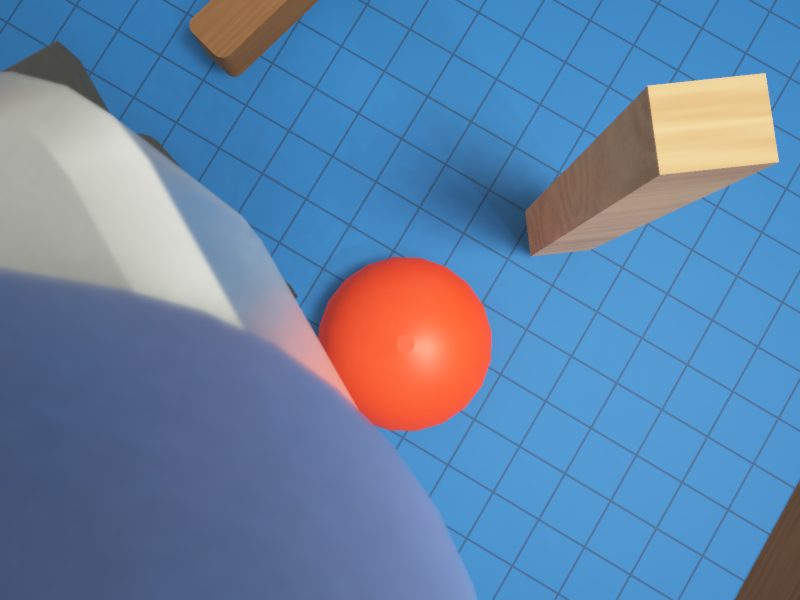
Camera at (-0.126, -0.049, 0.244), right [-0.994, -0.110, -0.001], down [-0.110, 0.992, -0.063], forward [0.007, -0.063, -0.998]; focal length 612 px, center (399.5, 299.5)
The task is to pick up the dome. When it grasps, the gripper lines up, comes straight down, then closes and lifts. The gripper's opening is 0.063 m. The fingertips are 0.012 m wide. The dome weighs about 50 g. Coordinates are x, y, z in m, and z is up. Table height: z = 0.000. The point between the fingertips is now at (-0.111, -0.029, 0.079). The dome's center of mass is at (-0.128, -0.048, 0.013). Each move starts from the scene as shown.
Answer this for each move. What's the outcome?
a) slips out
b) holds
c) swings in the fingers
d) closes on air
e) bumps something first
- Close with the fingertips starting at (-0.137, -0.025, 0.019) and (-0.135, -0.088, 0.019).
e
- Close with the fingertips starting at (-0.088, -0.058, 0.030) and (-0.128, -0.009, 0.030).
d
